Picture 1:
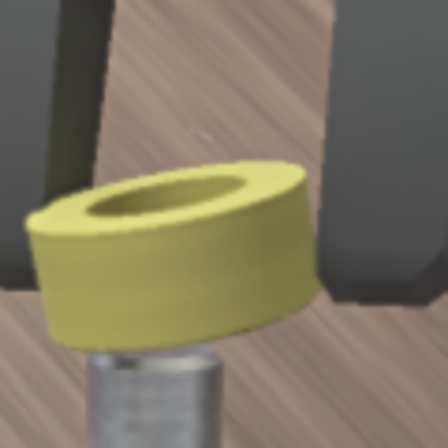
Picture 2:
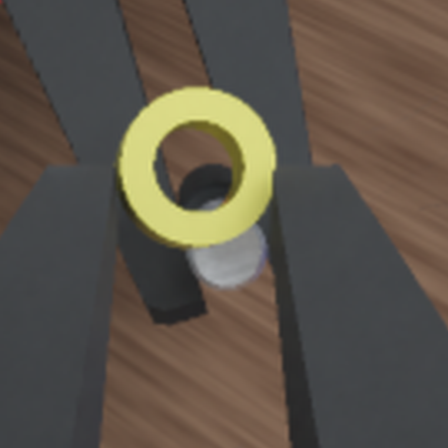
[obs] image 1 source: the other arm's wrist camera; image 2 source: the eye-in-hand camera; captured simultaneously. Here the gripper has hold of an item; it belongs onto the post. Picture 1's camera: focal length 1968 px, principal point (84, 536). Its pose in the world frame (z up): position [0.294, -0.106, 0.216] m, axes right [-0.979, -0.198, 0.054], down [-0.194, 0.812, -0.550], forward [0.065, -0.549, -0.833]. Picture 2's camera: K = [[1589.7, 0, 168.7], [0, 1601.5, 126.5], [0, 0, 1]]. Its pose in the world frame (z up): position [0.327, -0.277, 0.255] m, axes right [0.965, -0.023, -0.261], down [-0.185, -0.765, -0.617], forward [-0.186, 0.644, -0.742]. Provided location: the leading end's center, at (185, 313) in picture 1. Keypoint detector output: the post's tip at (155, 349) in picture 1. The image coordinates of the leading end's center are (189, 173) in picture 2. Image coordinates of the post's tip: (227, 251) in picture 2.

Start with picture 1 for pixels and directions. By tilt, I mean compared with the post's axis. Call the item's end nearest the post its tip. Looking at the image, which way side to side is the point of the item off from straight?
Right
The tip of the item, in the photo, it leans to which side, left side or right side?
right
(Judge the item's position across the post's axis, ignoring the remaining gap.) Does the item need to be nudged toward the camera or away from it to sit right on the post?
Away from it
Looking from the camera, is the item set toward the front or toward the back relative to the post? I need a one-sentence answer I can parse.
It is set toward the front.
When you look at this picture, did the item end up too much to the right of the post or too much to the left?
right
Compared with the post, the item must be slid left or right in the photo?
Left
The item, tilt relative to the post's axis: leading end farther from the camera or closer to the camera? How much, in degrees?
5° farther
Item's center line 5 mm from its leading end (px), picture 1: (170, 225)
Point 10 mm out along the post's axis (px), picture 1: (156, 181)
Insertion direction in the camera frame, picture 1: [0.00, 0.97, 0.26]
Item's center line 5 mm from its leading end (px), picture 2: (196, 168)
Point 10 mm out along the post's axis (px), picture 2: (229, 259)
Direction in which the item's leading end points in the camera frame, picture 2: [-0.14, 0.13, 0.98]
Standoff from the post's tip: 3 mm
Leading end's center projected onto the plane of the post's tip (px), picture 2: (189, 172)
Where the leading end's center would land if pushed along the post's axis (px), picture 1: (184, 375)
